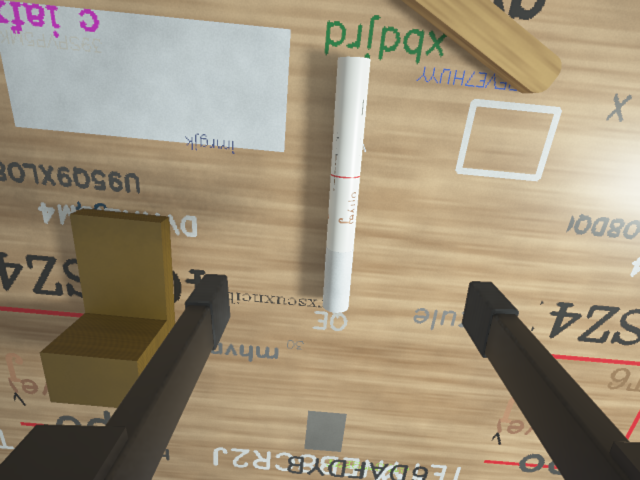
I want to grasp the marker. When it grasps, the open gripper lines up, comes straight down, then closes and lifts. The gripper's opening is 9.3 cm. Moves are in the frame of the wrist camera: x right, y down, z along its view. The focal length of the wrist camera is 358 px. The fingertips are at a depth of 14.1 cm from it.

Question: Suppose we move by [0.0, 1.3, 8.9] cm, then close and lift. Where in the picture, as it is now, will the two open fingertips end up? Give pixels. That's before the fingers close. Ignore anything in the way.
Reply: [263, 295] and [408, 299]

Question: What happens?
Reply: It's held firmly, and lifts cleanly.

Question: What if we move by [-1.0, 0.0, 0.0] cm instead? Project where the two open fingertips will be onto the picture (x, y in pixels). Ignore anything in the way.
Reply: [202, 296] and [438, 303]

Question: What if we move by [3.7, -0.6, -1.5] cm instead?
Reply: [323, 285] and [586, 292]

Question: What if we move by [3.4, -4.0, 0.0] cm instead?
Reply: [315, 195] and [550, 201]

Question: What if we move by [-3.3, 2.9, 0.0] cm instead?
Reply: [146, 370] and [381, 377]

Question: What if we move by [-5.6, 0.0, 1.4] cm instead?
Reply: [109, 291] and [323, 297]

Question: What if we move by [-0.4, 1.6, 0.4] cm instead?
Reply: [222, 335] and [452, 341]
